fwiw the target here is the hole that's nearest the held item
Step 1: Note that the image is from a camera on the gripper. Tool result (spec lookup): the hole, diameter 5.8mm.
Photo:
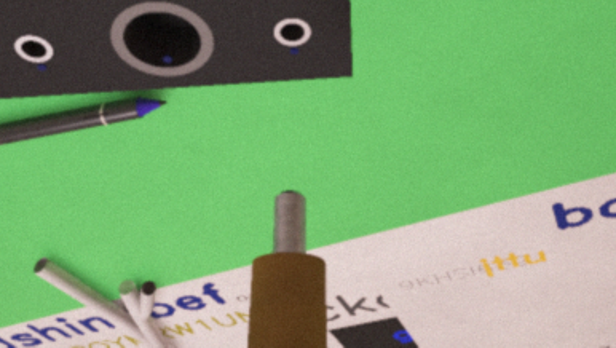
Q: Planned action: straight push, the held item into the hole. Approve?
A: No. Swing the held item's rear end 12° nearer to the camera, pivoting on its leading end. Move the held item 2 mm nearer to the camera. Then guide it straight in.
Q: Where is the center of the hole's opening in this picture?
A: (292, 32)
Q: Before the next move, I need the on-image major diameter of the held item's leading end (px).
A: 22
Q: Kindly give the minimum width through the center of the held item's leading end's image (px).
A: 8
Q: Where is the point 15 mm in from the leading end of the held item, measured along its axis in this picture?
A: (288, 290)
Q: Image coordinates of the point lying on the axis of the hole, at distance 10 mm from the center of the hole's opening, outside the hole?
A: (292, 64)
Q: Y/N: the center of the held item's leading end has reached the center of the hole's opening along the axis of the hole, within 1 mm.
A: no
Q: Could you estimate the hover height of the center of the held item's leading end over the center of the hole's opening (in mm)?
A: 39
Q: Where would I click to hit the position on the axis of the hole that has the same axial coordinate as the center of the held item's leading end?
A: (292, 187)
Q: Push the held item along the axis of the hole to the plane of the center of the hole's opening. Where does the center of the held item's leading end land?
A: (290, 38)
